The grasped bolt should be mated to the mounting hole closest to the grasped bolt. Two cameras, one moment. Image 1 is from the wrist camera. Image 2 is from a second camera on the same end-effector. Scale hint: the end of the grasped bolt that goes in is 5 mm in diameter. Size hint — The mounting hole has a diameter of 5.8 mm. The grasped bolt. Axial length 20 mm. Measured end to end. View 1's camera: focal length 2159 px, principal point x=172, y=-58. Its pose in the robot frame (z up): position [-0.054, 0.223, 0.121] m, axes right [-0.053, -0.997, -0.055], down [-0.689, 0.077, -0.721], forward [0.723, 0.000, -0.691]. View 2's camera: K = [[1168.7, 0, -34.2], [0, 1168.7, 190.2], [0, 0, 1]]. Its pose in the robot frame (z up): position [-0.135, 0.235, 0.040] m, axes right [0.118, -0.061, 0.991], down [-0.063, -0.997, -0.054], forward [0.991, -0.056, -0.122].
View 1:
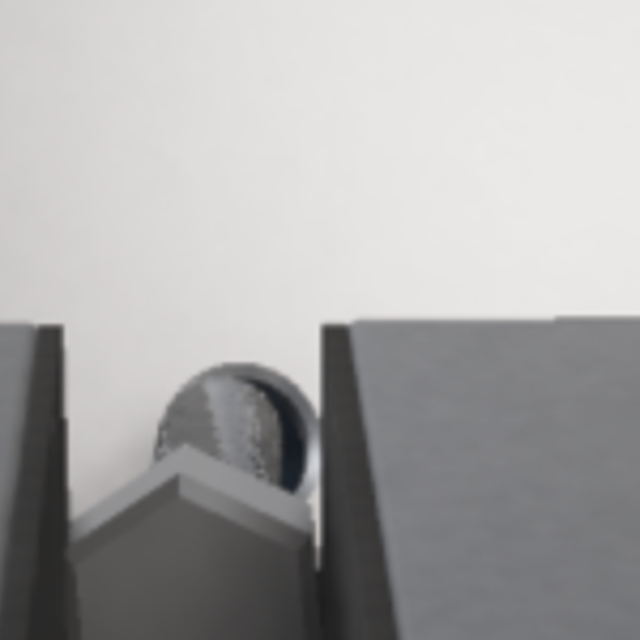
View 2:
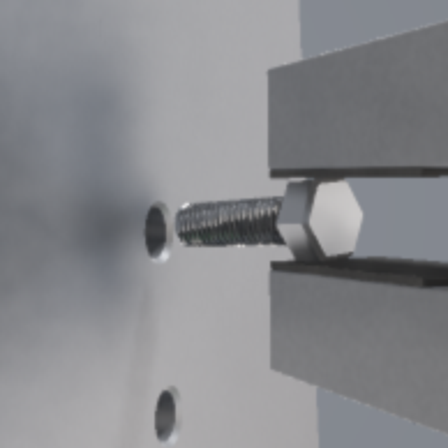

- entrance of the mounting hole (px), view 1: x=240, y=447
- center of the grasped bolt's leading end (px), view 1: x=220, y=436
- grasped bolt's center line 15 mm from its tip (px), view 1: x=199, y=568
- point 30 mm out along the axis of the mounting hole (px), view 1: x=248, y=371
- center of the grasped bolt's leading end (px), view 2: x=189, y=225
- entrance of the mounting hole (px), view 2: x=159, y=232
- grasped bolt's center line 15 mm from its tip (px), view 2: x=297, y=220
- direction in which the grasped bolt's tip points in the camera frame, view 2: [-0.55, 0.06, 0.83]
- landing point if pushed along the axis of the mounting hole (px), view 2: x=160, y=225
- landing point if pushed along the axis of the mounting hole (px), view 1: x=220, y=442
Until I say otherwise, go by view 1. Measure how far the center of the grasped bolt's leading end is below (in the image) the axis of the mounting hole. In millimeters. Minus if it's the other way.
0
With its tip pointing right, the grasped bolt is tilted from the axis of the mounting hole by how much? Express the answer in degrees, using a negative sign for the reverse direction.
+3
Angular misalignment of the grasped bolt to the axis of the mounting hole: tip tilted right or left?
right
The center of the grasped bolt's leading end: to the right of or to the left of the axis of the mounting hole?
left
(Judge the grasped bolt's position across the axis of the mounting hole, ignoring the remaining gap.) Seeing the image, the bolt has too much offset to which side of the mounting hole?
The left
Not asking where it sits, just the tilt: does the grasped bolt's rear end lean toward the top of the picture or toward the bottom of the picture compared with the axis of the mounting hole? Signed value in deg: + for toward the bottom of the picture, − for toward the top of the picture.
+20
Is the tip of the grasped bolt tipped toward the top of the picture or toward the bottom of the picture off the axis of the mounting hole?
up
